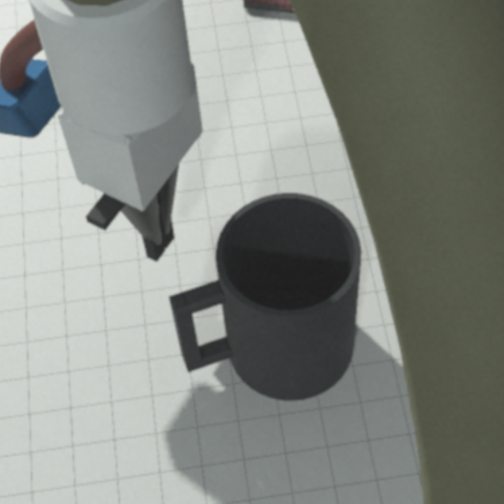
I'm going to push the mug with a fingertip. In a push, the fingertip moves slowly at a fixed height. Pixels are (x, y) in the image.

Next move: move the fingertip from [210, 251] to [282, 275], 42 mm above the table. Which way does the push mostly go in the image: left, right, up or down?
right

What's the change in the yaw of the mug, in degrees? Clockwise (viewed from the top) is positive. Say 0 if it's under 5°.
15
